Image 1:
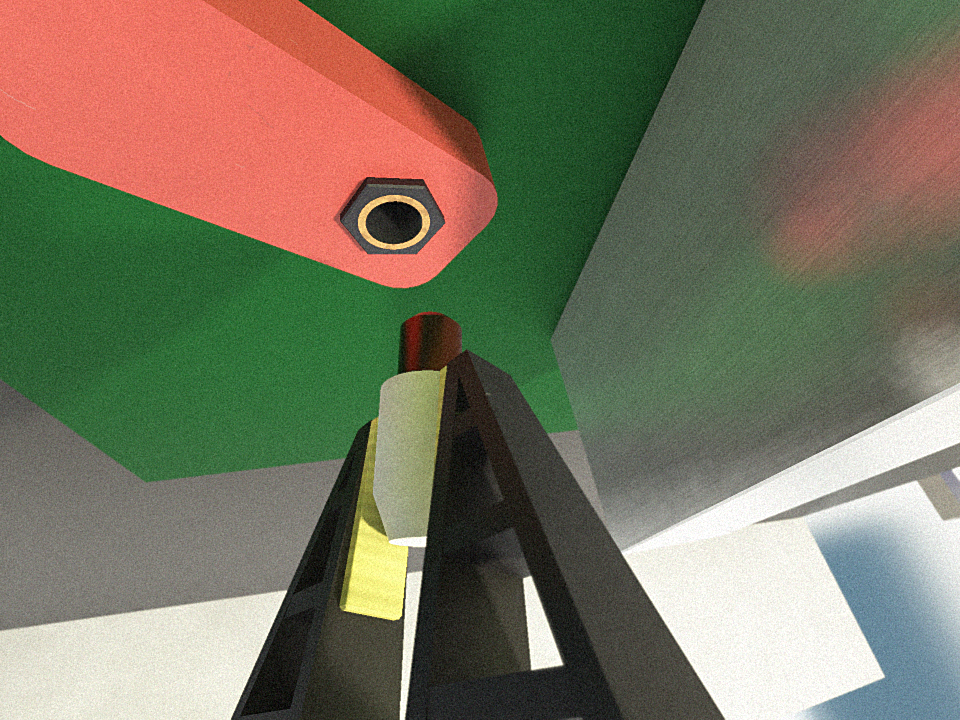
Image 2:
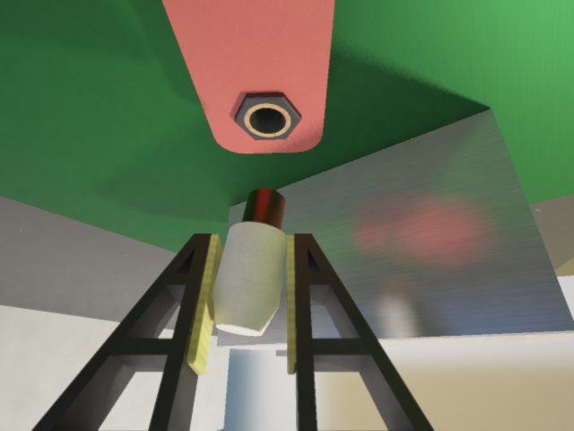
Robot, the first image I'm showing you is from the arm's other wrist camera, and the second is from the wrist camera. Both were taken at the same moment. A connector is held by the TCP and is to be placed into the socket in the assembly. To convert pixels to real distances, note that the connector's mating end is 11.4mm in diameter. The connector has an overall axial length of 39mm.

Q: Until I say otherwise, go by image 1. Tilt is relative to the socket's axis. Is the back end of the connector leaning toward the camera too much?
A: No
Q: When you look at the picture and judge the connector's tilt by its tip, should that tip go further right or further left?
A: The tip should go further left.
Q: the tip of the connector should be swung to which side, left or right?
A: left
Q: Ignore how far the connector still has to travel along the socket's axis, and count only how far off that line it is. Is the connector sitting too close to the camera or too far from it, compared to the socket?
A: Too far
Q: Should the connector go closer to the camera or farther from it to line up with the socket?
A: Closer
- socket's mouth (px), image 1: x=394, y=223
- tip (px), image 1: x=431, y=323
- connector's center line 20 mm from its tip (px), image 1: x=428, y=424
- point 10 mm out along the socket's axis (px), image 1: x=399, y=259
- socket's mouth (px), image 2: x=267, y=121
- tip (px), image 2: x=268, y=195
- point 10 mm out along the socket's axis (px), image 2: x=266, y=146
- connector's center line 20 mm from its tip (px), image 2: x=254, y=257
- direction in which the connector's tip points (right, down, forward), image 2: [0.14, -0.85, 0.51]
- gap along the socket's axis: 24 mm
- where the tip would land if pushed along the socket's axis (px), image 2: x=270, y=132
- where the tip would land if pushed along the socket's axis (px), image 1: x=416, y=232
